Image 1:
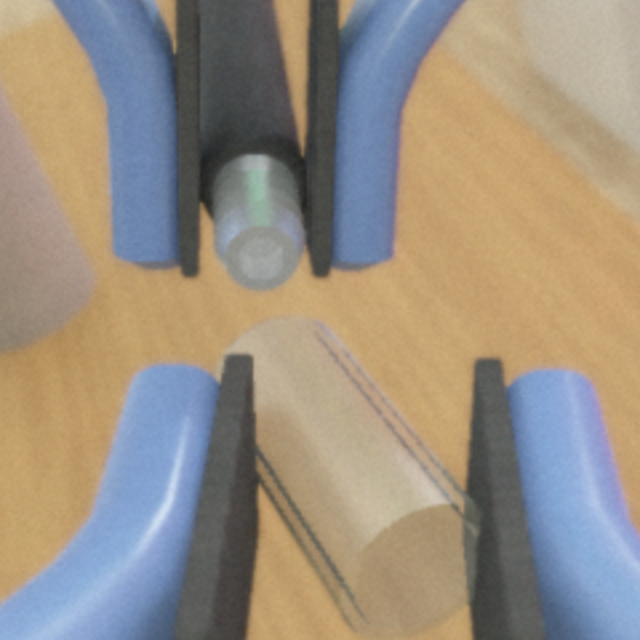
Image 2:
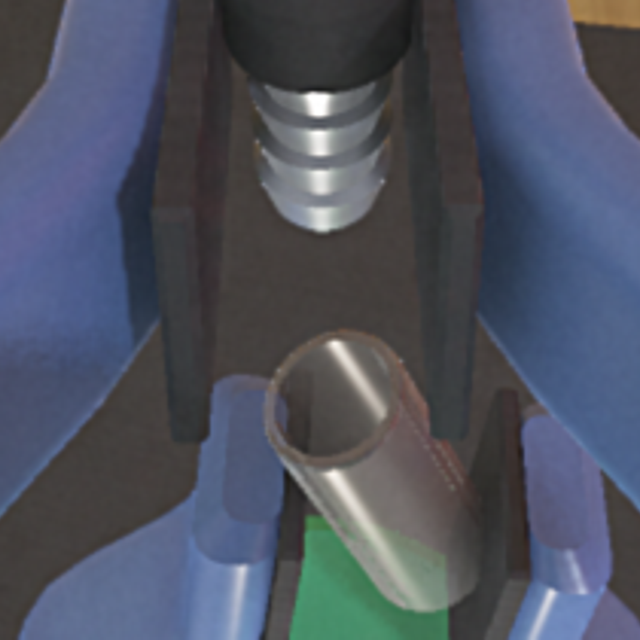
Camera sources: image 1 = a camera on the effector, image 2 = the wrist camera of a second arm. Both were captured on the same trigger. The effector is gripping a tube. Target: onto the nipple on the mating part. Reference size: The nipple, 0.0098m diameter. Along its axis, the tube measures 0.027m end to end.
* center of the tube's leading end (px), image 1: (277, 376)
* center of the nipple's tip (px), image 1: (261, 259)
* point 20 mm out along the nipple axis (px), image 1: (271, 363)
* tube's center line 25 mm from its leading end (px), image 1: (409, 560)
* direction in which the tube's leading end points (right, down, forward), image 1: [-0.43, -0.52, 0.74]
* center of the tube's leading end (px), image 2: (332, 397)
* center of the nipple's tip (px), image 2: (323, 186)
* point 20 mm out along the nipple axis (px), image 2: (328, 345)
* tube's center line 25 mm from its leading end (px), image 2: (424, 533)
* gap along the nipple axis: 24.7 mm
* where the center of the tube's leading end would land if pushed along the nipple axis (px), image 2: (326, 205)
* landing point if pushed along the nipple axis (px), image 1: (263, 244)
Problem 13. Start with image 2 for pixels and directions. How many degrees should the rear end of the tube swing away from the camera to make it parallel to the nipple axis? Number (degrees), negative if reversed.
0
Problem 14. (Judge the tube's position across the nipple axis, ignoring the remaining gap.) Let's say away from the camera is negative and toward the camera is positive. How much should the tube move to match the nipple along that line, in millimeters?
-1.7 mm
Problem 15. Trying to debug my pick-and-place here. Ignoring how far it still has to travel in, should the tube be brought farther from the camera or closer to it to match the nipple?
Farther
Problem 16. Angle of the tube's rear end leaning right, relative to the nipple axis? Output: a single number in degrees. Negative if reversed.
+19
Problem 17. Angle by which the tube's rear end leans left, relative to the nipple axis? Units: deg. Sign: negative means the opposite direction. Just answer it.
-19
